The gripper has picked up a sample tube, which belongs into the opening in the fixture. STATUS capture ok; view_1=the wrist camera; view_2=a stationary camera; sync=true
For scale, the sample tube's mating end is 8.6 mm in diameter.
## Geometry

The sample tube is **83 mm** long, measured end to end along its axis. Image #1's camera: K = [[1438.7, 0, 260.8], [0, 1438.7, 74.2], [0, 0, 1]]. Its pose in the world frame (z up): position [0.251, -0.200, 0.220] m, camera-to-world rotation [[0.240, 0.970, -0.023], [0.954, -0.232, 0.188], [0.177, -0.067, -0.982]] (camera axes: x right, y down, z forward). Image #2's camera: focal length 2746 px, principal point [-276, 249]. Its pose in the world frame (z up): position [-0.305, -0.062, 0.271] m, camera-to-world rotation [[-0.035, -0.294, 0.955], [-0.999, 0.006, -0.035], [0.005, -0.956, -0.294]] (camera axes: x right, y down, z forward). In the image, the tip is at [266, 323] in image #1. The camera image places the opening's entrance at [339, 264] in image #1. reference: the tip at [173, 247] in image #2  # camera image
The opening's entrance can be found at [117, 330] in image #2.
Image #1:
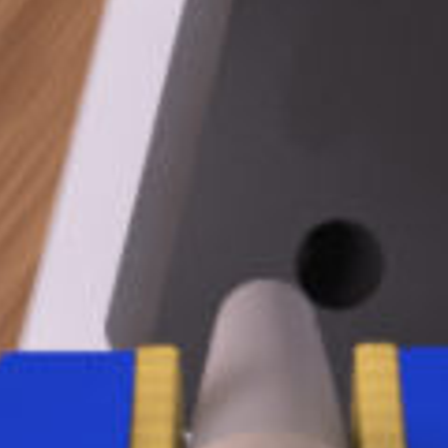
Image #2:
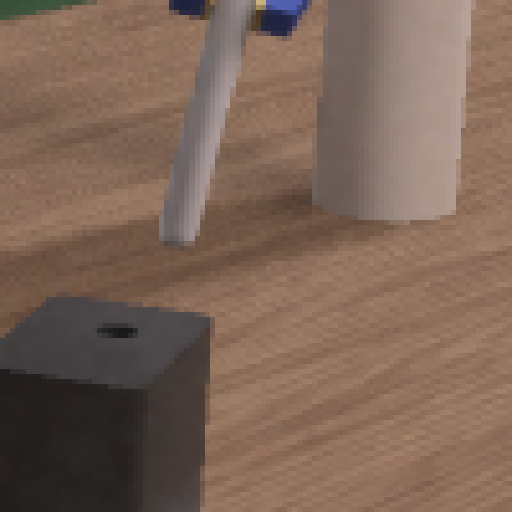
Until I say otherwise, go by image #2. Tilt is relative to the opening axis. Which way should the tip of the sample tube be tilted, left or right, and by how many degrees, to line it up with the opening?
Right, 10 degrees
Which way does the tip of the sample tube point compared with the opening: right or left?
Left
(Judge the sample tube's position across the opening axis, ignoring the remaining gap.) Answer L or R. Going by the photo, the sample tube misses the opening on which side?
R
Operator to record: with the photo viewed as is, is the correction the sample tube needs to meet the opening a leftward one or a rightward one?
Leftward
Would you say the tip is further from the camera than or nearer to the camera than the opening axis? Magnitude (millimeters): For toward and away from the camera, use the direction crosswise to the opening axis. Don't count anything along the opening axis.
further, 3 mm
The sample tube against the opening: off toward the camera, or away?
away
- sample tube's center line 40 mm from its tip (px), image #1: [267, 415]
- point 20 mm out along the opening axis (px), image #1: [392, 279]
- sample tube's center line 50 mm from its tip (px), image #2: [227, 29]
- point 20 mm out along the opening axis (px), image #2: [121, 244]
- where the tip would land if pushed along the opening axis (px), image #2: [168, 329]
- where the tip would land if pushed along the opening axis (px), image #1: [232, 303]
